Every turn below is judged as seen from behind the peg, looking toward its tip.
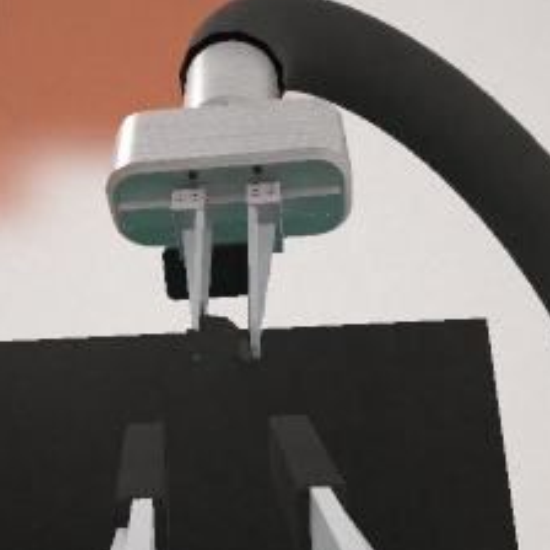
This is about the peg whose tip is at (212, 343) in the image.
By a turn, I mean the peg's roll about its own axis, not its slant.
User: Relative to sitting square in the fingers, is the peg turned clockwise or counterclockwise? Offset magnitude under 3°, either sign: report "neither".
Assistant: Counterclockwise

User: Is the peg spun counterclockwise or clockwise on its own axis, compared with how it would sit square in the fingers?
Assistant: Counterclockwise
